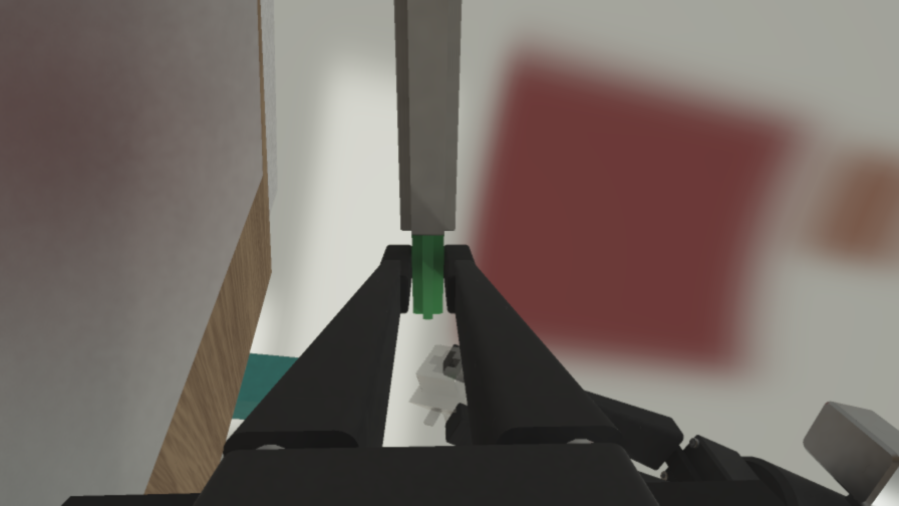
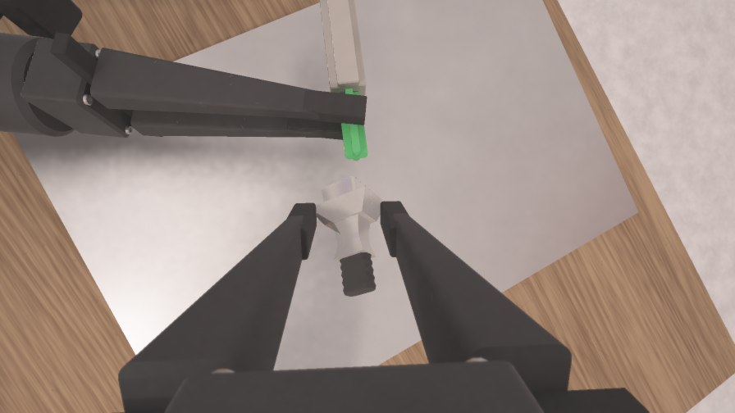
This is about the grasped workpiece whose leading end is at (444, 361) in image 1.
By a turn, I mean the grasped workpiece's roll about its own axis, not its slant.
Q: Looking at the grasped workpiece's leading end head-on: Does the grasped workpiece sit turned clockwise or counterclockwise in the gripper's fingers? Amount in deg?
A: Clockwise, 30°

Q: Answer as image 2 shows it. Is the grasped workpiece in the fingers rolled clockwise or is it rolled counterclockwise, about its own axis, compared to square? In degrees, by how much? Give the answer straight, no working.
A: Counterclockwise, 30°

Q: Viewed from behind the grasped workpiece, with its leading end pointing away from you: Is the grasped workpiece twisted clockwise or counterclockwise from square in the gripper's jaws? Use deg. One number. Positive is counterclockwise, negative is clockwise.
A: 30
